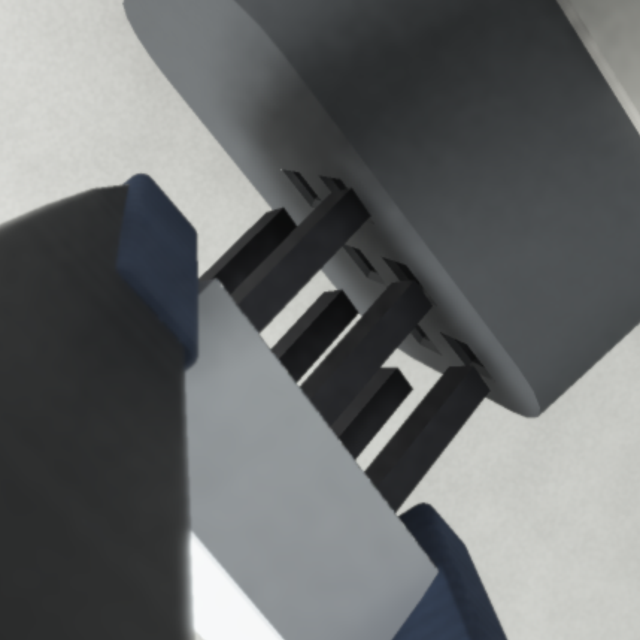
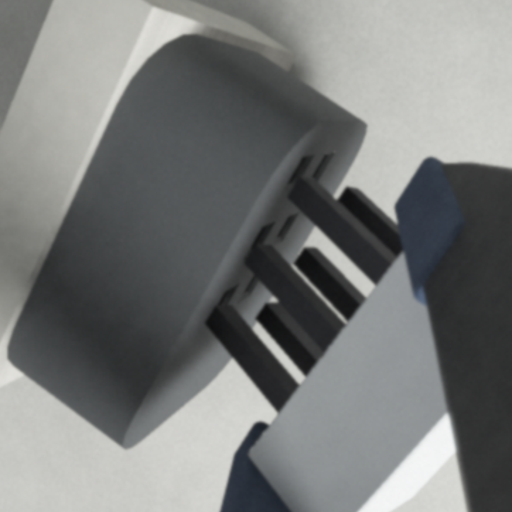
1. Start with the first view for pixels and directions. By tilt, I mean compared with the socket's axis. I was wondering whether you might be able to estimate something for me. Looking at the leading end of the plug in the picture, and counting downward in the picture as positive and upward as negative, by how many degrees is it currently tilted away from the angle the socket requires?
-5°
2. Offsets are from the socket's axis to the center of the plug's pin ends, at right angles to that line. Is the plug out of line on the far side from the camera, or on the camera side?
On the camera side, 4.1 mm.
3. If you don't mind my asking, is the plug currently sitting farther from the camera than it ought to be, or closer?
closer
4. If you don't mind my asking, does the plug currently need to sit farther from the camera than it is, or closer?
farther
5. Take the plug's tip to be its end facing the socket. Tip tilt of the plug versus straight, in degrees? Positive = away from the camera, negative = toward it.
+21°
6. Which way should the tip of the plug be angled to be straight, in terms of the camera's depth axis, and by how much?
Toward the camera, 21°
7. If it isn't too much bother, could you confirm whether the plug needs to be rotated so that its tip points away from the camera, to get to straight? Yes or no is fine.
No
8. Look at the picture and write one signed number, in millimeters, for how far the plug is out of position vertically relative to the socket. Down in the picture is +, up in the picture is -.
+1.4 mm
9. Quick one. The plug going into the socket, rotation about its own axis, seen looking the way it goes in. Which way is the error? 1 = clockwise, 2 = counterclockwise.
2
